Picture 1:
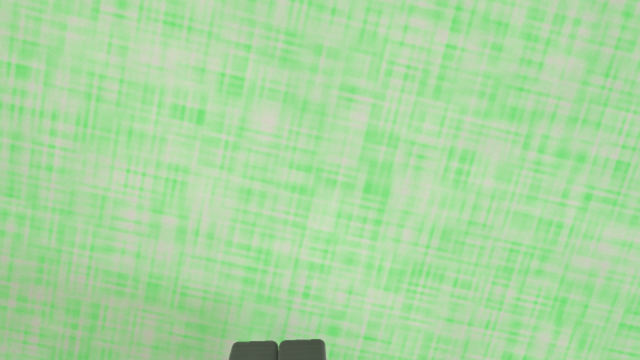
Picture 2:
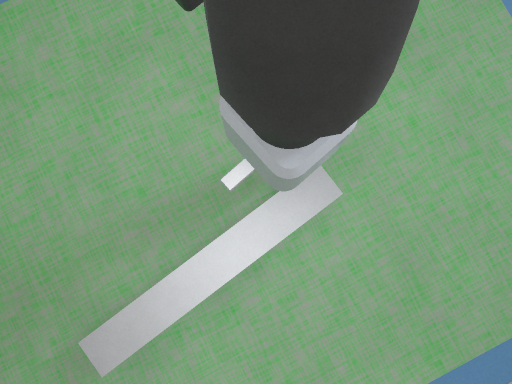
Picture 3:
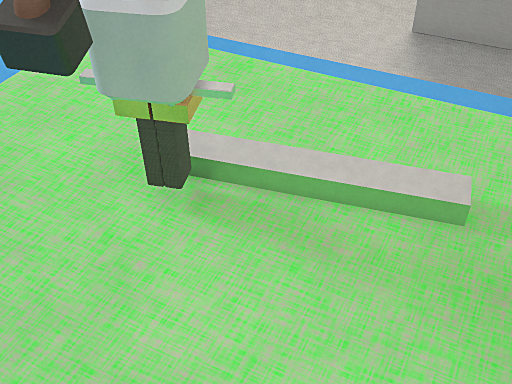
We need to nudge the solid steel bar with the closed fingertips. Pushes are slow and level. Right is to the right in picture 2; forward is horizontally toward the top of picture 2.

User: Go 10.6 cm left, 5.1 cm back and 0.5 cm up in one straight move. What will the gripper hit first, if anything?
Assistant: Nothing
